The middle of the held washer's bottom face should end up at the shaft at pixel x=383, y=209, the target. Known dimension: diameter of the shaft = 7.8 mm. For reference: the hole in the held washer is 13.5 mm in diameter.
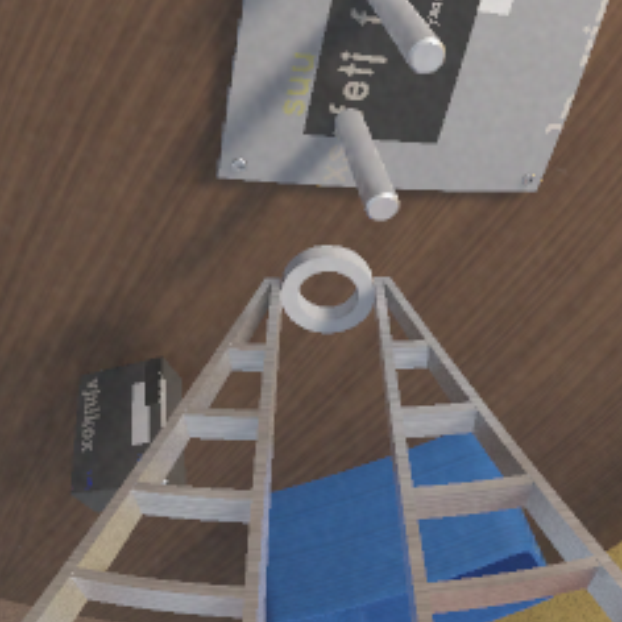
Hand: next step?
Tilt the held washer's back end 5° to the right and 15° further from the camera, pivoting on its leading end. Shift the held washer 17.0 mm to the right and 12.9 mm nearer to the camera. Then guide it straight on.
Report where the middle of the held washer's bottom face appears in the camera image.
(327, 283)
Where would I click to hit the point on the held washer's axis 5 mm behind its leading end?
(327, 295)
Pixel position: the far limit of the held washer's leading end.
(338, 317)
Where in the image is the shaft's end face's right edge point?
(397, 204)
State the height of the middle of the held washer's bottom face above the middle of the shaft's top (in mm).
4.6 mm
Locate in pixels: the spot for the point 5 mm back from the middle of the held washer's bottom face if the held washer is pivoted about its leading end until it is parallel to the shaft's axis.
(331, 299)
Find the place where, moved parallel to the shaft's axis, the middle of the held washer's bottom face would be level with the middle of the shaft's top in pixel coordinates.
(323, 269)
